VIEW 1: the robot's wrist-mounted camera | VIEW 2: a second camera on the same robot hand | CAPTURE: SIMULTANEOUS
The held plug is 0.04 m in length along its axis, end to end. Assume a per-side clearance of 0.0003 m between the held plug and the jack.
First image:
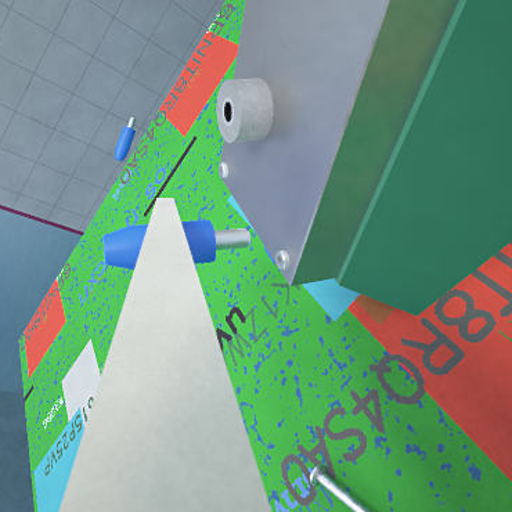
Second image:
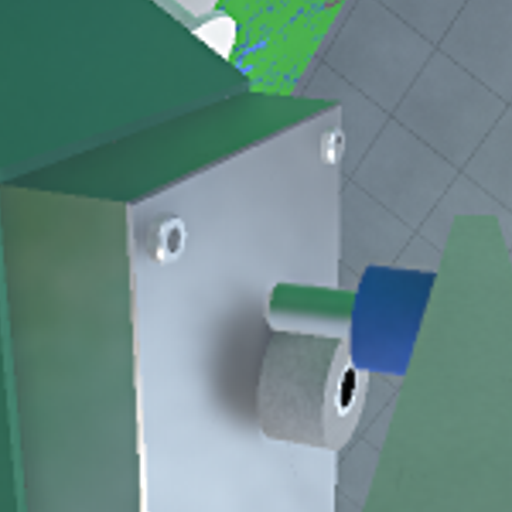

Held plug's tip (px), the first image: [247, 237]
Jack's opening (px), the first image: [228, 111]
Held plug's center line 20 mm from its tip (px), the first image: [177, 243]
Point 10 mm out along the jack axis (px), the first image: [195, 114]
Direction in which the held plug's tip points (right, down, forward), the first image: [0.98, -0.07, 0.18]
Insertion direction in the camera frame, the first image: [0.96, -0.12, 0.24]
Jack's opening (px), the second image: [347, 387]
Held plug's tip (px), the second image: [270, 304]
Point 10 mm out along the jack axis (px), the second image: [413, 399]
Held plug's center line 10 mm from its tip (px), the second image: [356, 316]
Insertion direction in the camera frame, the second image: [-0.96, -0.14, 0.23]
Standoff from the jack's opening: 2 mm
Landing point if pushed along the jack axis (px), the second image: [256, 302]
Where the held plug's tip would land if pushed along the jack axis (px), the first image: [253, 236]
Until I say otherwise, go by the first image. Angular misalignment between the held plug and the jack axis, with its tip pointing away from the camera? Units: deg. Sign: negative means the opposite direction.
-4
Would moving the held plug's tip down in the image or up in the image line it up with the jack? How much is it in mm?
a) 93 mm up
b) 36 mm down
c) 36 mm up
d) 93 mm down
c
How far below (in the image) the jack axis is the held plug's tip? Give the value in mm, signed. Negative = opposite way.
36
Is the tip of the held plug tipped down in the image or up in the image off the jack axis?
Down
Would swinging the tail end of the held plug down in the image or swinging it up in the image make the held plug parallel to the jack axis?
Down
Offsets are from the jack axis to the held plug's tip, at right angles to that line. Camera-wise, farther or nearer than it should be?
Nearer
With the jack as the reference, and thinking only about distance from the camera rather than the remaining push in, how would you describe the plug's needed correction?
Further from the camera
